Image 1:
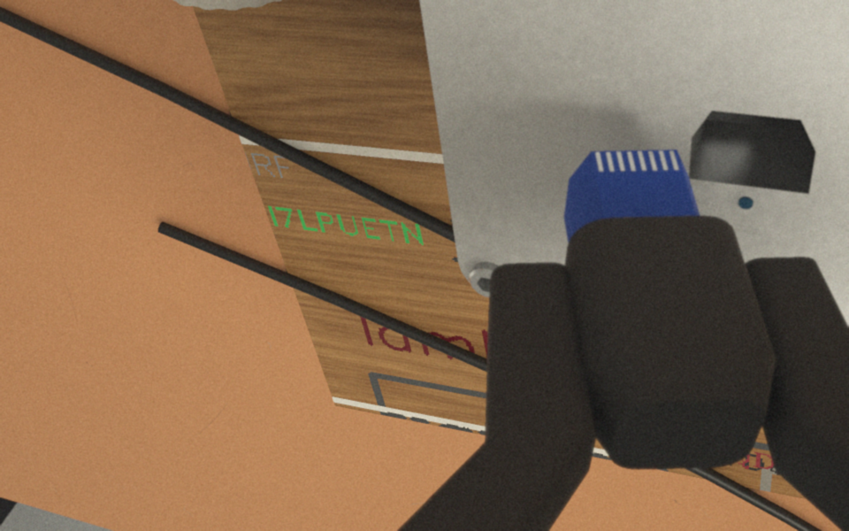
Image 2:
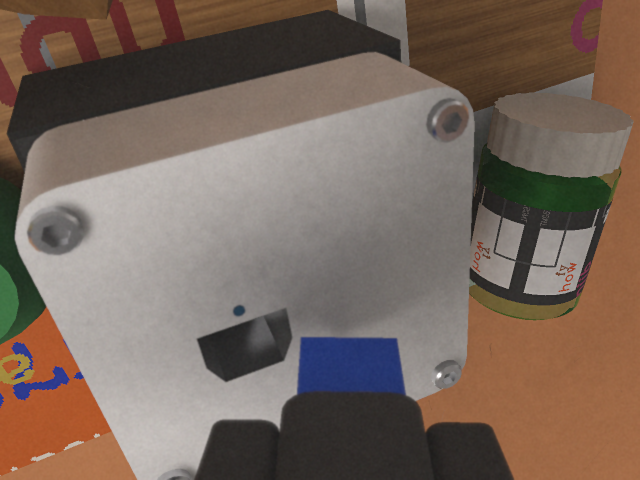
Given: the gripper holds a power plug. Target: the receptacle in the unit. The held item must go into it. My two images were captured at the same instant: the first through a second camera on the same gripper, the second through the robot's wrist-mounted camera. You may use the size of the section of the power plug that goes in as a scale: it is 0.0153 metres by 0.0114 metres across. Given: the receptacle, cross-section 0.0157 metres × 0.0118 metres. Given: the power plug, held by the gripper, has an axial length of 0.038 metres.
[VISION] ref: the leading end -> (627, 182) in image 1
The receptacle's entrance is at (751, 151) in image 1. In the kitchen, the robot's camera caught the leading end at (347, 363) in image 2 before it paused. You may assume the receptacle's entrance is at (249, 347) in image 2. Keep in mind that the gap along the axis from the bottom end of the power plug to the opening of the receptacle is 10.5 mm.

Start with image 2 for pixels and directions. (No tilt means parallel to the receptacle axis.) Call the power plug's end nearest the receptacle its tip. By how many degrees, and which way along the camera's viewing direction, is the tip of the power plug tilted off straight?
8° away from the camera
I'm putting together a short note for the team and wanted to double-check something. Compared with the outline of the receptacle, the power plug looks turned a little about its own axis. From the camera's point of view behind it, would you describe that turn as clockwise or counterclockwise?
Clockwise
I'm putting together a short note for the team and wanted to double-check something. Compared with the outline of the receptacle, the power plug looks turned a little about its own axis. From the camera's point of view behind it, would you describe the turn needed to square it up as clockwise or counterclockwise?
Counterclockwise
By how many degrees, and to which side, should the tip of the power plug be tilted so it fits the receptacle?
20° to the left
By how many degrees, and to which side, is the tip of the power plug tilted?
20° to the right
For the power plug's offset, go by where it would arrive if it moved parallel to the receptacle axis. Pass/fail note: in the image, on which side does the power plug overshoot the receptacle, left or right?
Right
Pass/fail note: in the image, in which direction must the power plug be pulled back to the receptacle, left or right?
Left
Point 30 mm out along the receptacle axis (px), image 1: (713, 314)
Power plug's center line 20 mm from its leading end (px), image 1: (654, 301)
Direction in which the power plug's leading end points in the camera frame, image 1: [-0.03, -0.74, 0.68]
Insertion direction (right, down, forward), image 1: [0.35, -0.68, 0.64]
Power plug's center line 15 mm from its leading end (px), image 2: (350, 436)
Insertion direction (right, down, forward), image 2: [-0.36, -0.48, 0.80]
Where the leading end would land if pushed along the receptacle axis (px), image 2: (324, 324)
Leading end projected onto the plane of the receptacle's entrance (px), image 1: (644, 134)
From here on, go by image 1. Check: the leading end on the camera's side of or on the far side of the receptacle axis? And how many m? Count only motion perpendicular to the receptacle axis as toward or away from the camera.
Far side, 0.0015 m
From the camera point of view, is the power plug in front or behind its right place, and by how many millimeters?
Behind, 1.5 mm
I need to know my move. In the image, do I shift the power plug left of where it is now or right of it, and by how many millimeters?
Right of it, 14.0 mm
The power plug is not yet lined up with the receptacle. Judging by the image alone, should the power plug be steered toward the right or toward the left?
Toward the right
